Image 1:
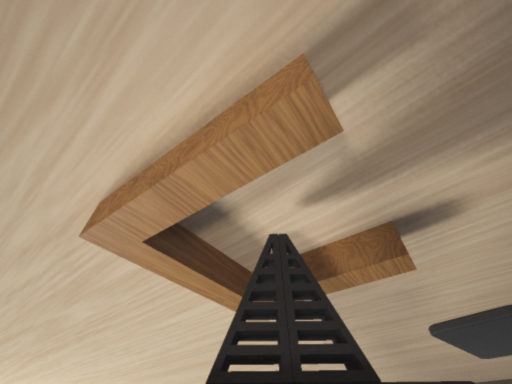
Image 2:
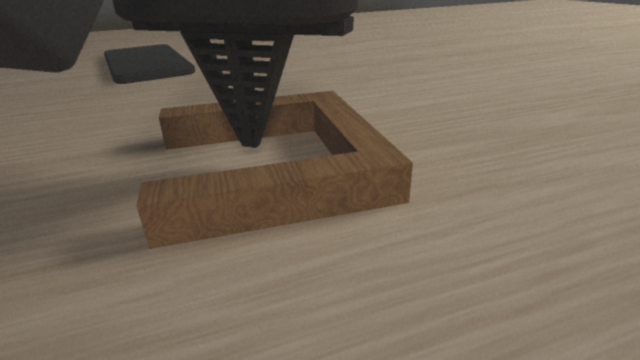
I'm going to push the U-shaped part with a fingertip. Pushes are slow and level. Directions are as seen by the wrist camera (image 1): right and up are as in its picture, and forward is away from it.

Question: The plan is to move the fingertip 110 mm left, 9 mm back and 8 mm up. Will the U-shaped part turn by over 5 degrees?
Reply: Yes

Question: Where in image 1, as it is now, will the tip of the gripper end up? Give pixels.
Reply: [25, 222]

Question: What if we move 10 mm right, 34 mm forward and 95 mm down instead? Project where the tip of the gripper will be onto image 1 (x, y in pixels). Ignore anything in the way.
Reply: [289, 382]

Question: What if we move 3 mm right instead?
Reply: [284, 236]

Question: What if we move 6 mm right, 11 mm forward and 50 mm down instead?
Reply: [288, 328]
